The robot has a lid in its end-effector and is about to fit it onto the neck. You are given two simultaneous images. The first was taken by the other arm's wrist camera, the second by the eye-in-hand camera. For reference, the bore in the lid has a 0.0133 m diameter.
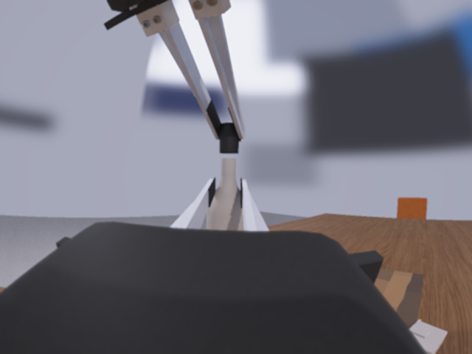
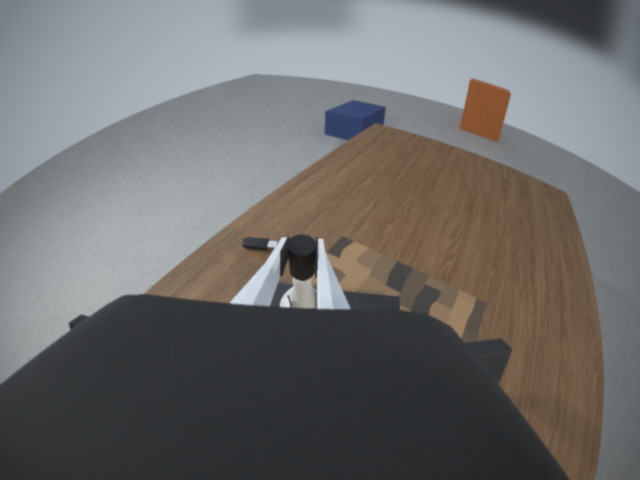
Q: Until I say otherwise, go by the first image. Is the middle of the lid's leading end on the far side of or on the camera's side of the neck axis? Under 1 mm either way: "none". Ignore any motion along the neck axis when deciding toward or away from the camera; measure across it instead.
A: none

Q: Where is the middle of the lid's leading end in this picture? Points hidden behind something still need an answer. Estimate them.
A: (228, 153)

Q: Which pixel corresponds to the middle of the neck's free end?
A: (228, 158)

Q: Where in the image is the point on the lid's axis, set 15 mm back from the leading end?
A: (229, 135)

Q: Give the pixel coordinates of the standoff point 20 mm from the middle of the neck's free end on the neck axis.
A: (229, 134)

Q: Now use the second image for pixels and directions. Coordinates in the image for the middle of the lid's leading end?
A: (302, 270)

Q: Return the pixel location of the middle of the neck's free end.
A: (302, 274)

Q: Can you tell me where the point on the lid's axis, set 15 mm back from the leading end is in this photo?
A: (301, 255)

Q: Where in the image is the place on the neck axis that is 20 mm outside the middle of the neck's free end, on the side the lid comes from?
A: (302, 254)

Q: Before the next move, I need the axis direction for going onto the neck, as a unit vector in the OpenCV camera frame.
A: [-0.04, 0.68, 0.73]

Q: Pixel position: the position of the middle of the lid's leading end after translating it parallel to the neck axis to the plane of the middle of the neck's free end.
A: (302, 274)

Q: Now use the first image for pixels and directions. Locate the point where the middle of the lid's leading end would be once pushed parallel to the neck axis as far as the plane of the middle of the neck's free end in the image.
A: (228, 158)
